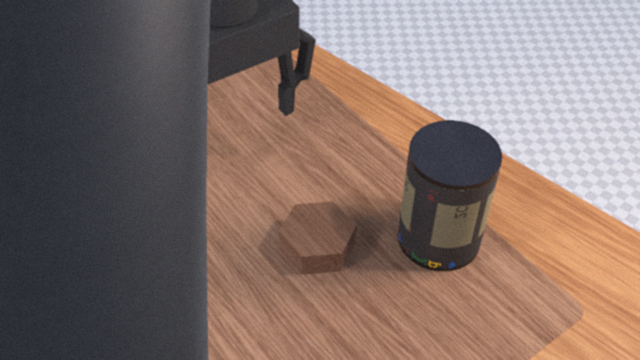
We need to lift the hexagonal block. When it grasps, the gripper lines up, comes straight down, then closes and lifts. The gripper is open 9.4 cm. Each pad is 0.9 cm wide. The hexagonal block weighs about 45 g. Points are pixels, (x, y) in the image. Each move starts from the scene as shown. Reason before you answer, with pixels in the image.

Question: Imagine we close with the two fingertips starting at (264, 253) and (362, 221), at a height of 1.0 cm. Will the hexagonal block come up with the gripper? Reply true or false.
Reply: Way in: clear.
The fingers overlap it by 1.5 cm from their tips.
Width at the pads: 6.2 cm
Once gripped, the pads press on it about 15° from head-on.
Weight: about 45 g
Center of mass: (317, 237), 0.4 cm horizontally from the middle of where it's gripped
The pads can hold that.
Answer: true

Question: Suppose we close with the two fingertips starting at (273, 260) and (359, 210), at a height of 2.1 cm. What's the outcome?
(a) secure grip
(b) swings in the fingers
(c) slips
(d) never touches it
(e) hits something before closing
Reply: Way in: clear.
The fingers overlap it by 0.5 cm from their tips.
Width at the pads: 5.8 cm
Once gripped, the pads press on it head-on.
Weight: about 45 g
Center of mass: (317, 237), 0.2 cm horizontally from the middle of where it's gripped
The pads can hold that.
Answer: a

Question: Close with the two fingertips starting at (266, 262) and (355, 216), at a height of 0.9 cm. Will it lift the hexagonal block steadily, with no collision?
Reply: Way in: clear.
The fingers overlap it by 1.6 cm from their tips.
Width at the pads: 5.8 cm
Once gripped, the pads press on it head-on.
Weight: about 45 g
Center of mass: (317, 237), 0.4 cm horizontally from the middle of where it's gripped
The pads can hold that.
Answer: Yes

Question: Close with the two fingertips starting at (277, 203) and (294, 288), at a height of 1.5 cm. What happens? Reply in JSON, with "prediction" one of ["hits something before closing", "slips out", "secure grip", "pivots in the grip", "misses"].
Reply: Way in: clear.
The fingers overlap it by 1.0 cm from their tips.
They meet a corner or a slope.
That's too steep for friction to hold.
Answer: {"prediction": "slips out"}

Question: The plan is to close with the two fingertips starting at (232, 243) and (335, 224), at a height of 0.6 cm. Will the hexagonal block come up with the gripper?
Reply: Way in: a finger hits the hexagonal block at (336, 205).
Answer: No.

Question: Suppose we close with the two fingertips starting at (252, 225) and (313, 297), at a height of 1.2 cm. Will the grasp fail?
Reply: Way in: clear.
Between the pads: nothing. They close 0.5 cm to the side of it.
Answer: Yes

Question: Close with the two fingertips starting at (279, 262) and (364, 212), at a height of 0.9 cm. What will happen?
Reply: Way in: clear.
The fingers overlap it by 1.6 cm from their tips.
Width at the pads: 5.8 cm
Once gripped, the pads press on it head-on.
Weight: about 45 g
Center of mass: (317, 237), 0.0 cm horizontally from the middle of where it's gripped
The pads can hold that.
Answer: It's held firmly, and lifts cleanly.

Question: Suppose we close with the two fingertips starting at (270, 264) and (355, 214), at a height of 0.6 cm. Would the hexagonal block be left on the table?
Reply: Way in: clear.
The fingers overlap it by 2.0 cm from their tips.
Width at the pads: 5.8 cm
Once gripped, the pads press on it head-on.
Weight: about 45 g
Center of mass: (317, 237), 0.5 cm horizontally from the middle of where it's gripped
The pads can hold that.
Answer: No
